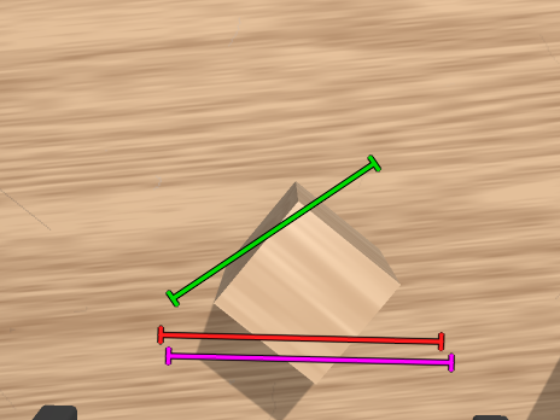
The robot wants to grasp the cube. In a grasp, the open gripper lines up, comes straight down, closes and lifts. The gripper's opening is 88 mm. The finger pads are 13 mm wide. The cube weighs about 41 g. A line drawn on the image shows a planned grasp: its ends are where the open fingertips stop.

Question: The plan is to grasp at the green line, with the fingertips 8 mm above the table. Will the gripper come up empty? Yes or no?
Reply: No
